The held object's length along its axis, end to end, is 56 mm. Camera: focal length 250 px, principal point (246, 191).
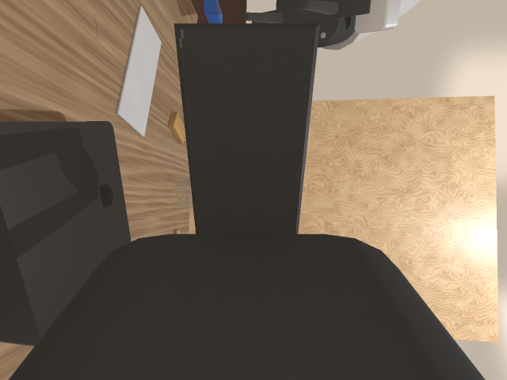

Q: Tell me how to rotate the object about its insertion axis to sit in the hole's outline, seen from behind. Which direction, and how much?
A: Clockwise, 9 degrees

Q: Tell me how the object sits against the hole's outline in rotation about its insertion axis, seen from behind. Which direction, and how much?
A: Counterclockwise, 9 degrees

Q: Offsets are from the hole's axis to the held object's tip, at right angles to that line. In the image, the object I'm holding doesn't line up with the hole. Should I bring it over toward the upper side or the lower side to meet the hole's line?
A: lower

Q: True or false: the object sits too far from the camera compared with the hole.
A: False
